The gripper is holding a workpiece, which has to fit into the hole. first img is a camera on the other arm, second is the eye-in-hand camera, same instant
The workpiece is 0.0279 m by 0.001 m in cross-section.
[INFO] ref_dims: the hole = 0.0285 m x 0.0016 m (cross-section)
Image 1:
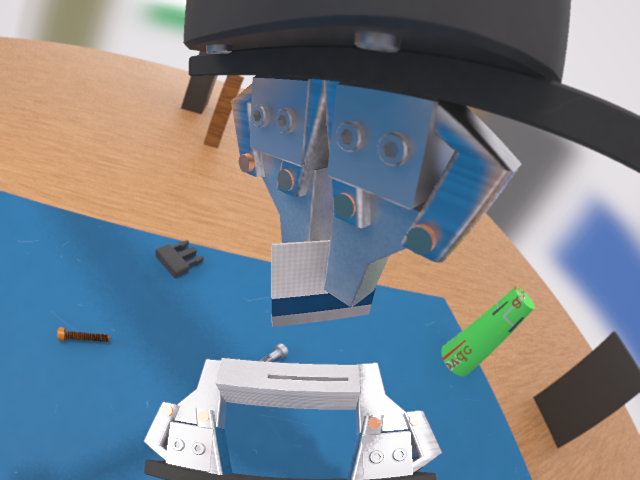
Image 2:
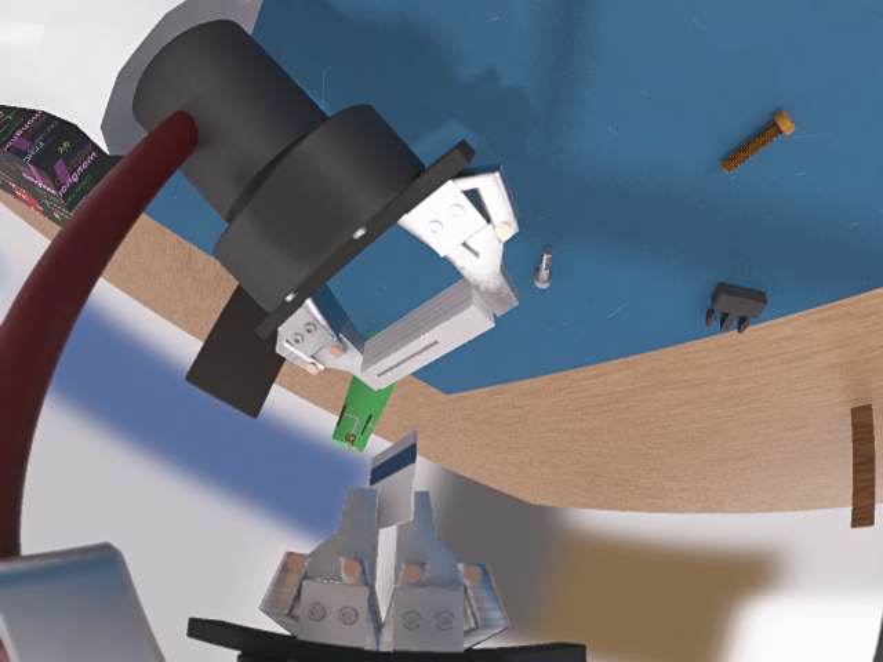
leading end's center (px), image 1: (322, 319)
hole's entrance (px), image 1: (307, 378)
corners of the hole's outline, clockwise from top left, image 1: (267, 374), (348, 376), (348, 380), (267, 377)
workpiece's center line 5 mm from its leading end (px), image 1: (324, 306)
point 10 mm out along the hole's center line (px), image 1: (306, 363)
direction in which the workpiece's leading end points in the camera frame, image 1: [-0.09, 0.86, 0.51]
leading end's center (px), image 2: (392, 445)
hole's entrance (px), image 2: (406, 360)
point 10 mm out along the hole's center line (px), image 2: (404, 383)
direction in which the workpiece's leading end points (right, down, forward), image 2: [0.01, -0.78, 0.63]
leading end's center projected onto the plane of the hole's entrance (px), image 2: (399, 368)
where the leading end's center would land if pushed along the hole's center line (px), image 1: (321, 374)
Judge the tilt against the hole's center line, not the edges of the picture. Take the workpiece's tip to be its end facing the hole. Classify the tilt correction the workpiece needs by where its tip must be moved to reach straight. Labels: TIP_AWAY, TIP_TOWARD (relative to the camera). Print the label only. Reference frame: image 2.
TIP_AWAY
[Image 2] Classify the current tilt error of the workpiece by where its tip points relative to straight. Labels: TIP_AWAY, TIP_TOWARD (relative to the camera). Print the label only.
TIP_TOWARD
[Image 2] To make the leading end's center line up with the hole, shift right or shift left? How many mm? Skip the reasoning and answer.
right, 2.0 mm
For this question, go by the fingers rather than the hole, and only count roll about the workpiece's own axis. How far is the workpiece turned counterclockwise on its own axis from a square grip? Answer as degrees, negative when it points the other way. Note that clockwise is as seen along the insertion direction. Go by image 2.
-32
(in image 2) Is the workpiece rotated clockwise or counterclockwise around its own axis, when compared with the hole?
counterclockwise
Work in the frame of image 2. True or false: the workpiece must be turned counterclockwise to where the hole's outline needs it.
False
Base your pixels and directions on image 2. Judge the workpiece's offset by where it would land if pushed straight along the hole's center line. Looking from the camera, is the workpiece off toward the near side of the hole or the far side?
Far side
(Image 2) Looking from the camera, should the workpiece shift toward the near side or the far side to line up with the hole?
Near side
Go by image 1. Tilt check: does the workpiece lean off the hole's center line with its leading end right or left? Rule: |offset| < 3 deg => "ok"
left
